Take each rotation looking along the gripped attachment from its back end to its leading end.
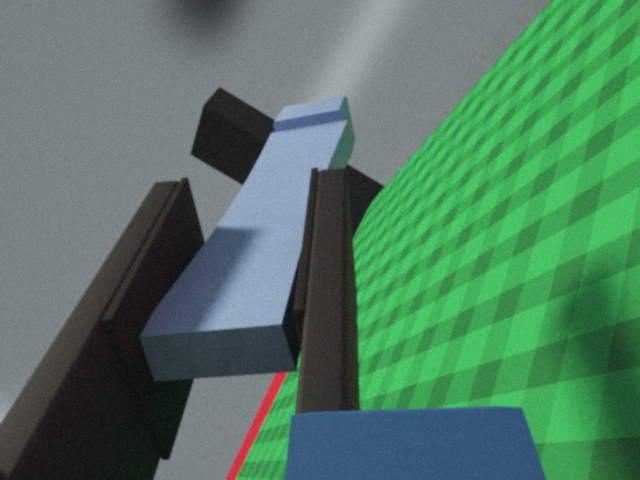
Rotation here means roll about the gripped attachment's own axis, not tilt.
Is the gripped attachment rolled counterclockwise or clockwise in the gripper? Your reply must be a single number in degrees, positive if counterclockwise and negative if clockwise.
7
